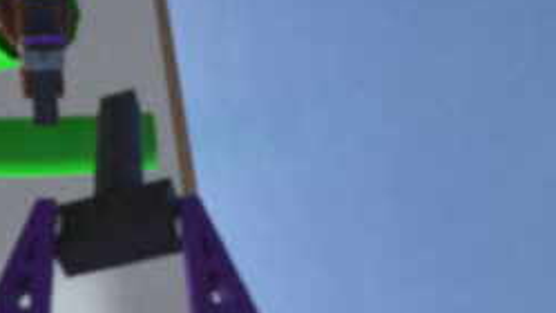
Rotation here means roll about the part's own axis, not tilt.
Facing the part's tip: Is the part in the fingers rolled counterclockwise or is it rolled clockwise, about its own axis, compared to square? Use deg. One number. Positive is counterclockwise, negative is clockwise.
-18
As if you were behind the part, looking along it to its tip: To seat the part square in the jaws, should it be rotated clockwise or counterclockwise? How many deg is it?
clockwise, 18°
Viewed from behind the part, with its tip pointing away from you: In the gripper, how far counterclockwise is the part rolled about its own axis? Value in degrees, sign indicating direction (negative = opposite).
+18
